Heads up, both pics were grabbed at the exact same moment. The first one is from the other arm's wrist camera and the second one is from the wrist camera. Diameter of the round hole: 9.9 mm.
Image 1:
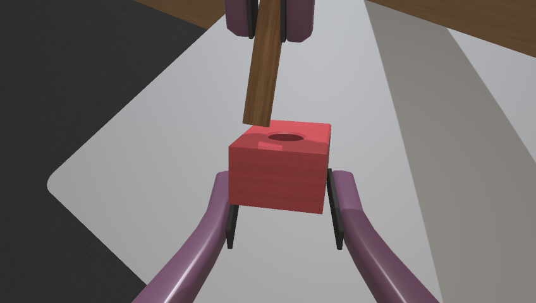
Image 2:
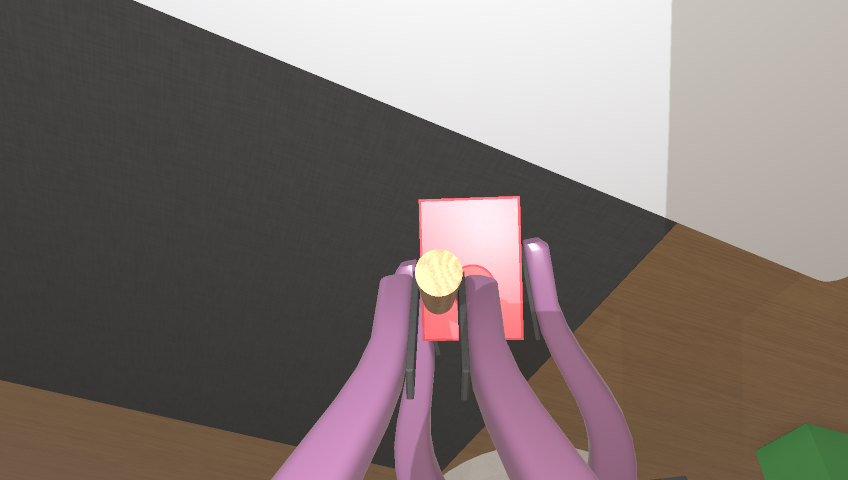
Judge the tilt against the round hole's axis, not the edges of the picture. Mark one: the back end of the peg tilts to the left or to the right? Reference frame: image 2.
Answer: right
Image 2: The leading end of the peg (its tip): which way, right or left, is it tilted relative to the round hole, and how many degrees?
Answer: Left, 5°
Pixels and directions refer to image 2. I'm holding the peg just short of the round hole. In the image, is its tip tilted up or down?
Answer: Down
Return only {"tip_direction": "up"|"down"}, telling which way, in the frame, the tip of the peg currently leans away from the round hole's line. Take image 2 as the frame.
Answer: {"tip_direction": "down"}
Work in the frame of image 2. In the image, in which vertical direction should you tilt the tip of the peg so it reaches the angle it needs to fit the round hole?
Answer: Up
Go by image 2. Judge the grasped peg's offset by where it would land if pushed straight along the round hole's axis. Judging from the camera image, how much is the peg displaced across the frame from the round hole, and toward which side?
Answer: 8 mm toward the left
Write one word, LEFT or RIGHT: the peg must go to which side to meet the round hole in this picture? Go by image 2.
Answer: RIGHT
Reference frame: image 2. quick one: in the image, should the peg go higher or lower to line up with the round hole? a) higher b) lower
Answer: a
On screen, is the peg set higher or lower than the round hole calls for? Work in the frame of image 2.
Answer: lower
